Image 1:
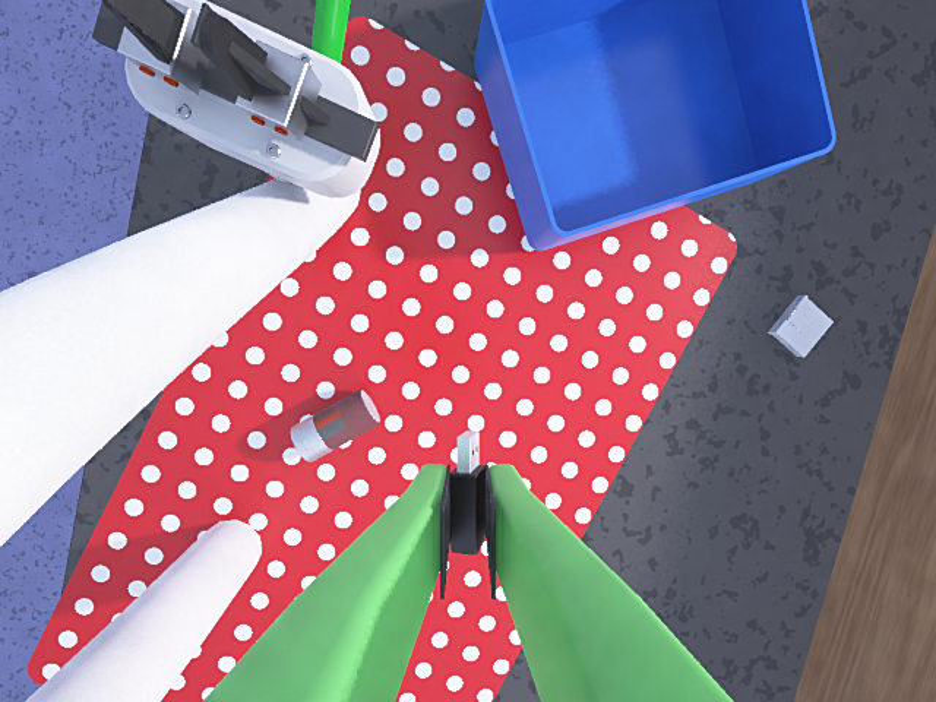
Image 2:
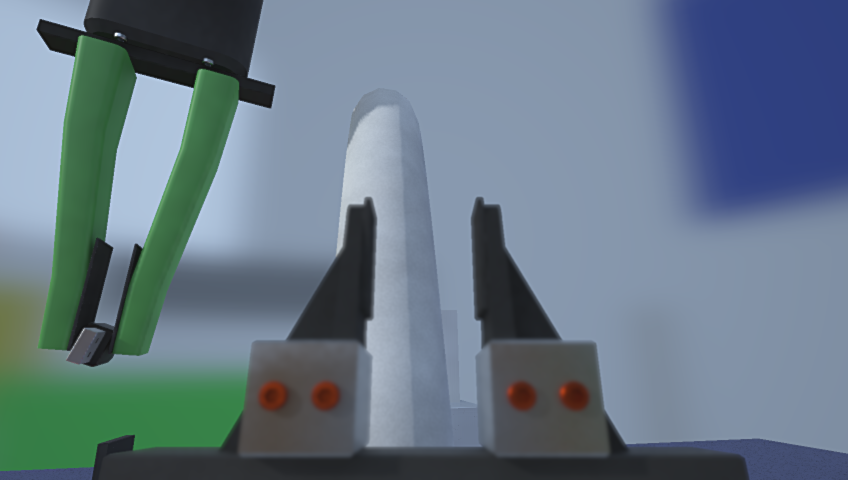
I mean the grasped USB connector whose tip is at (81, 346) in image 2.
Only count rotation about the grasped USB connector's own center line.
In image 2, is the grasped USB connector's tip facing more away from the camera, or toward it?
Toward

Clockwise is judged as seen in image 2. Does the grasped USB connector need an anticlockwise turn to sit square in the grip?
Yes
